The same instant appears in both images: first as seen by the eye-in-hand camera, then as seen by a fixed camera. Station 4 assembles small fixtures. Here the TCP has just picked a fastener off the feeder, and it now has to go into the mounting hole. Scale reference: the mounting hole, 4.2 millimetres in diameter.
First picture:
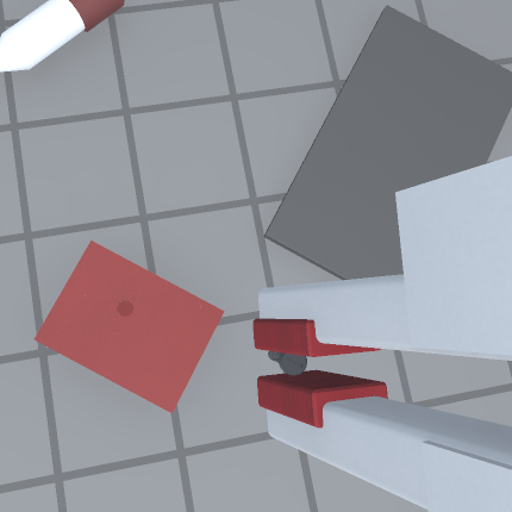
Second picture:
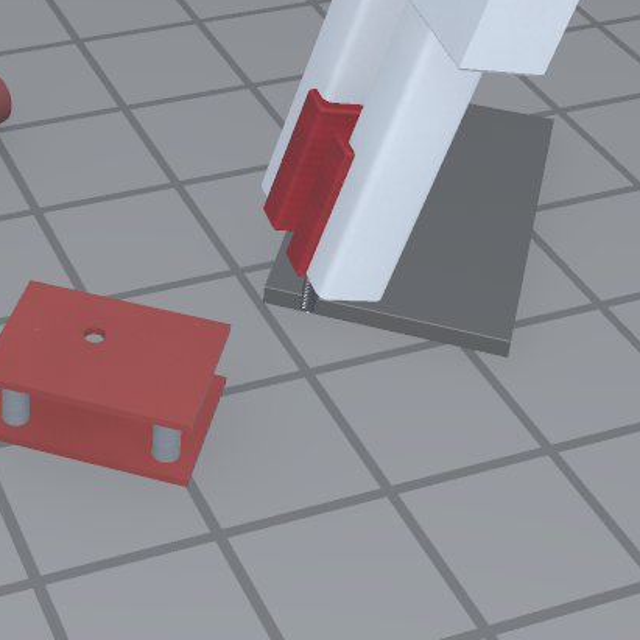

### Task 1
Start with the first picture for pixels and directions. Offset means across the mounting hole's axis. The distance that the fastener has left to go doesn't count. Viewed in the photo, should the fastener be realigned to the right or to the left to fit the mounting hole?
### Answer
Left
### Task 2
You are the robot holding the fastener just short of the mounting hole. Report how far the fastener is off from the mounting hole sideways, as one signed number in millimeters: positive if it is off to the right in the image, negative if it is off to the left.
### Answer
+36.4 mm
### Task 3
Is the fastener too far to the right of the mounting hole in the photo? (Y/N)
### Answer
Y
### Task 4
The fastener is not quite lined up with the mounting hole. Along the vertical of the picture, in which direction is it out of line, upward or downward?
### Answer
Downward
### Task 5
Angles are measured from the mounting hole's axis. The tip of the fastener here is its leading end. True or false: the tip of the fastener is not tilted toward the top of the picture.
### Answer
False
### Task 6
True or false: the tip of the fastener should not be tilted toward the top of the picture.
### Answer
True
